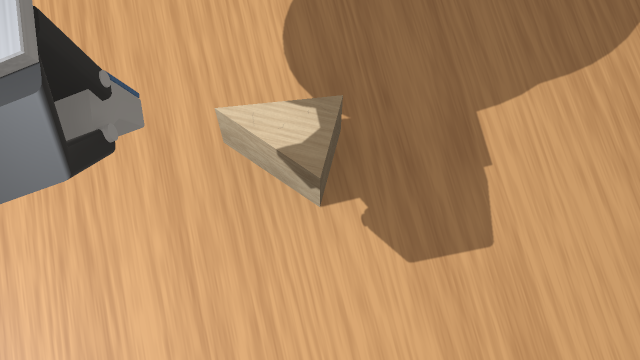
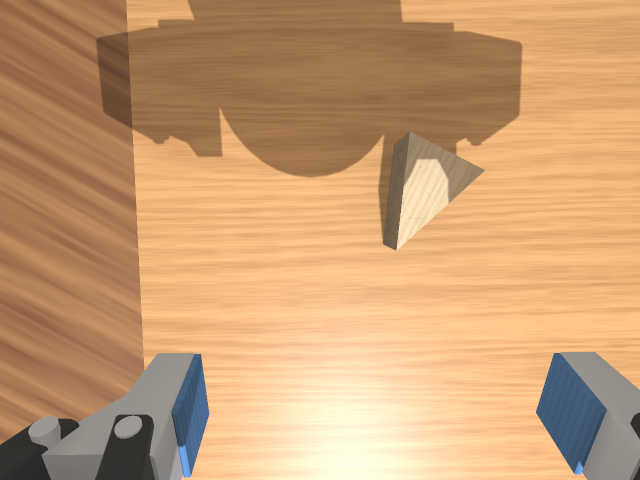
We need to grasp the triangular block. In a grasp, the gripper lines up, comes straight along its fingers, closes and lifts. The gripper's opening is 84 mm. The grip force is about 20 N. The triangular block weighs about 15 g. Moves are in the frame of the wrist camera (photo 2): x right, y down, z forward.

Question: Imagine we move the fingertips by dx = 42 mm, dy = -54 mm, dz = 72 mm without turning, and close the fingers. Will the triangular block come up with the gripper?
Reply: Yes.
